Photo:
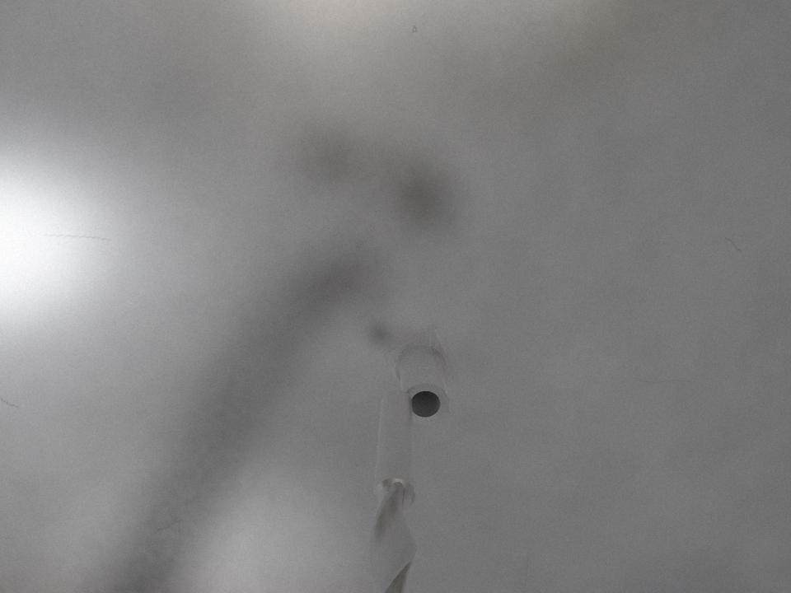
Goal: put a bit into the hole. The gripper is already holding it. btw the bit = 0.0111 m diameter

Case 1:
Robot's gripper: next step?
Shift the bit 10.5 mm to the right and 4.8 mm further from the camera. Then slide it straight in.
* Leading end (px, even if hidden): (396, 401)
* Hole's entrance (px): (425, 404)
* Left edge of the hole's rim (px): (410, 405)
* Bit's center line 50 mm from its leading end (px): (394, 499)
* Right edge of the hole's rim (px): (440, 403)
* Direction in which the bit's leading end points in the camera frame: [0.01, -0.30, 0.95]
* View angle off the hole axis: 32 deg
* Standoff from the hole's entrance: 4.5 mm
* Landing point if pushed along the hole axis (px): (396, 395)
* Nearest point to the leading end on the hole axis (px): (426, 410)
